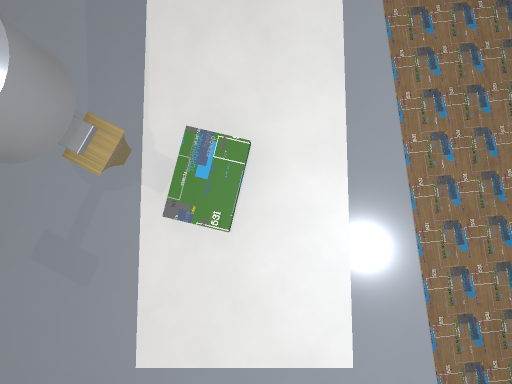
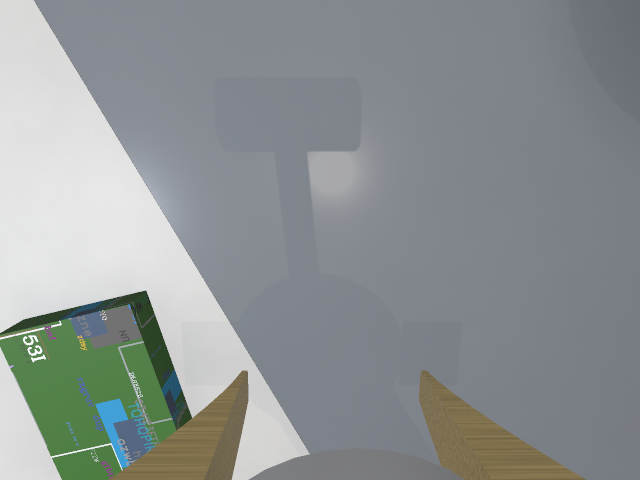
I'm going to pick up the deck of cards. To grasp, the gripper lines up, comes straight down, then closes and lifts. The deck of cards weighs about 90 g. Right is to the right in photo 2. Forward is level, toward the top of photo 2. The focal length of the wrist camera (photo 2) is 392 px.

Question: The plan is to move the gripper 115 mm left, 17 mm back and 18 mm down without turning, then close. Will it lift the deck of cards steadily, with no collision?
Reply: Yes
